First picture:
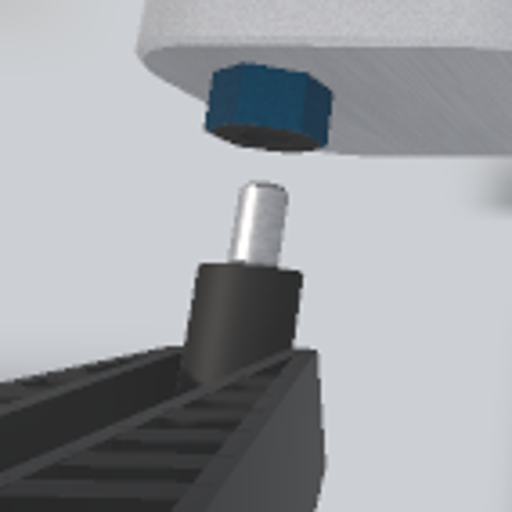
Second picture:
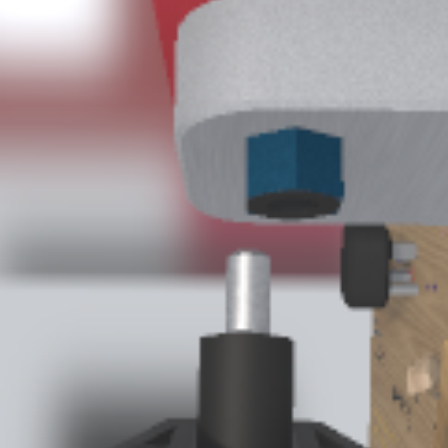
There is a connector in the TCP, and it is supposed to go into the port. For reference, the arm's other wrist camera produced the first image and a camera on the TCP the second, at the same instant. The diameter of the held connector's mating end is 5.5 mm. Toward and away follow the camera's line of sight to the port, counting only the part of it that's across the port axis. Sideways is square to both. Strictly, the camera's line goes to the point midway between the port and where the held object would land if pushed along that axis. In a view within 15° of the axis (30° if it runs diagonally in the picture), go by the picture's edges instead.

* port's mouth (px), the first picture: (267, 139)
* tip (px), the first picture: (265, 185)
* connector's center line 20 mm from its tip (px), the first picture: (240, 342)
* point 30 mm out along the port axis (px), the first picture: (230, 399)
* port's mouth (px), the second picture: (293, 205)
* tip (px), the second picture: (249, 253)
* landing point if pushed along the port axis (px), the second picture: (249, 227)
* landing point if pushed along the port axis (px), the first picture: (269, 160)

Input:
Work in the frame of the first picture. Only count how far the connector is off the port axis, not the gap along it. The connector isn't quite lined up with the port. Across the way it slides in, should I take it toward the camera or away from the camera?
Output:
toward

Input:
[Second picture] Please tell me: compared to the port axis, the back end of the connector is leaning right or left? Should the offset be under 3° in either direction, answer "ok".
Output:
ok
